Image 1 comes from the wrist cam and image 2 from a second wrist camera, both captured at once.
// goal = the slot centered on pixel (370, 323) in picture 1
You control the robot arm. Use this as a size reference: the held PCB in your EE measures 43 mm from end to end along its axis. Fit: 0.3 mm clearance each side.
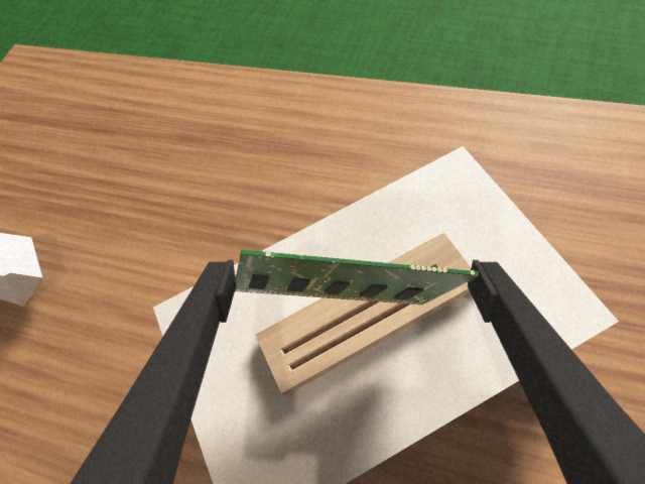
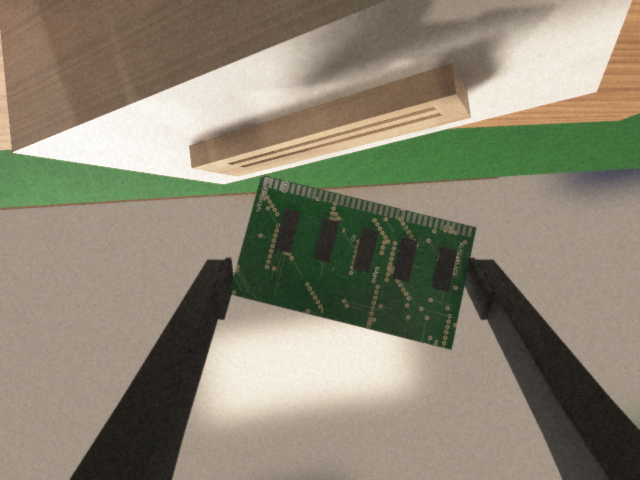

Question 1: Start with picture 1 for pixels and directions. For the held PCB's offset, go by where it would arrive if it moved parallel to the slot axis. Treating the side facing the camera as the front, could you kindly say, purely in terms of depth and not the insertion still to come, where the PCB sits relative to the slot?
Behind it
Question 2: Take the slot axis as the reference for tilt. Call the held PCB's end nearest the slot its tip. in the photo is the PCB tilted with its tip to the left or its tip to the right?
left
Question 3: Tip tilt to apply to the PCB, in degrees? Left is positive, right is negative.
-20°
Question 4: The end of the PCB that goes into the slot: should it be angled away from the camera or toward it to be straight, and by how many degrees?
Toward the camera, 9°
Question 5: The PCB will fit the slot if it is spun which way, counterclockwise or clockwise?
counterclockwise
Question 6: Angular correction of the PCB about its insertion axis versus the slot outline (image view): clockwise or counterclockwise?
counterclockwise
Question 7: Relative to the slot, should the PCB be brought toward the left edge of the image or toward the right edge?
It should be brought toward the right edge.
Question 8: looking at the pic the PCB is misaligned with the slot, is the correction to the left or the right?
to the right
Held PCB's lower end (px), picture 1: (331, 296)
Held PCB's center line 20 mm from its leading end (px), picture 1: (346, 283)
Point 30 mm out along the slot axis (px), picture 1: (367, 302)
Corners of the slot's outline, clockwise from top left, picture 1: (291, 364), (442, 280), (445, 284), (294, 368)
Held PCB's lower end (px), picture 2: (368, 201)
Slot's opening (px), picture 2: (320, 139)
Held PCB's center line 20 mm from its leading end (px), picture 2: (355, 255)
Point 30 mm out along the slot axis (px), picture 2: (331, 225)
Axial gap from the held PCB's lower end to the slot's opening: 23 mm
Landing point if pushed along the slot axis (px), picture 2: (359, 138)
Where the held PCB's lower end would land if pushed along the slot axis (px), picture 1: (337, 313)
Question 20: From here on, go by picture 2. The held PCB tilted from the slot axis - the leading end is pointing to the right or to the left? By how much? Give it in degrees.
21° right
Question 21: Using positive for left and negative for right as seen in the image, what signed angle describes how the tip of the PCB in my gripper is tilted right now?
-21°
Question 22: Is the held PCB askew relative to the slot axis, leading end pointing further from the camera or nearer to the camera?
Further
